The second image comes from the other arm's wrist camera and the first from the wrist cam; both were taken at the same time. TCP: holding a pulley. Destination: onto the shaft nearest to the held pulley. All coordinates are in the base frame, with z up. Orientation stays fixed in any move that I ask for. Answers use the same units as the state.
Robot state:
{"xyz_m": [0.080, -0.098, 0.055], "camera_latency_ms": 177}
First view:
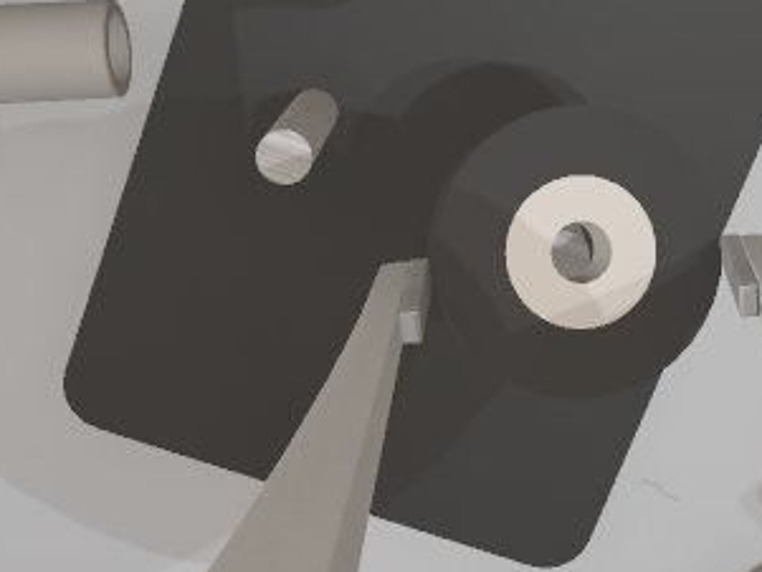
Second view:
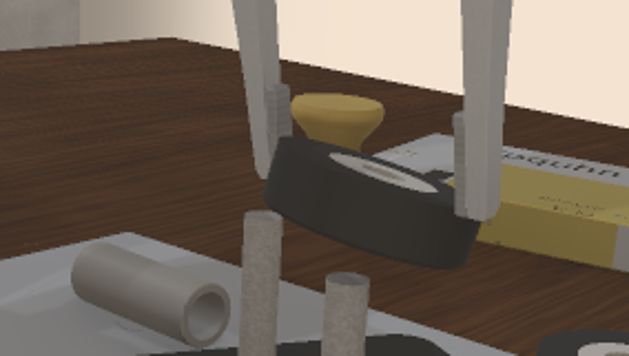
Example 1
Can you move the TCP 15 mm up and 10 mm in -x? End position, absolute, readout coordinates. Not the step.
[0.070, -0.098, 0.070]
